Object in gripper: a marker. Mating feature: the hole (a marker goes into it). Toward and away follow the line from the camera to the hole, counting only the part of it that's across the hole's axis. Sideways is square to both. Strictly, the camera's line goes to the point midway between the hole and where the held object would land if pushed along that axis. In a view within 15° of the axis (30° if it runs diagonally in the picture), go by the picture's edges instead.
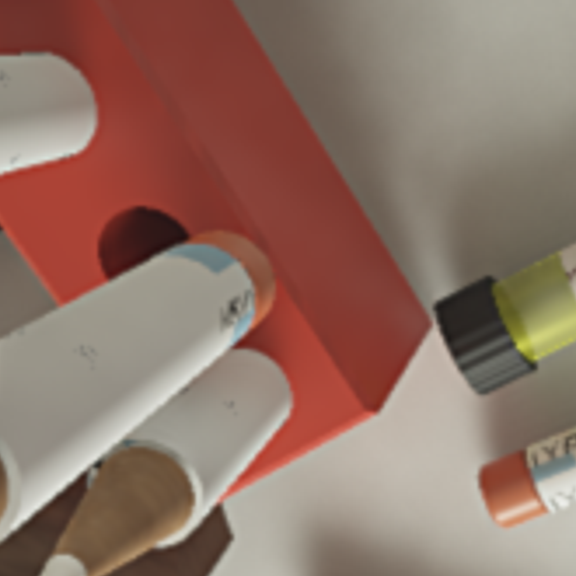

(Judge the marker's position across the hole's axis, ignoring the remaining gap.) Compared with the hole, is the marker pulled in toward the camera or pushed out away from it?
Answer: Pulled in

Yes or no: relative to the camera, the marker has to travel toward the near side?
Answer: No

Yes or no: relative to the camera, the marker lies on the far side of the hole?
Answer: No

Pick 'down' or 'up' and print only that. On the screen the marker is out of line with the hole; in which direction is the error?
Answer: down

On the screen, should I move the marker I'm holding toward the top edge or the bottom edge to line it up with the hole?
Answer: top
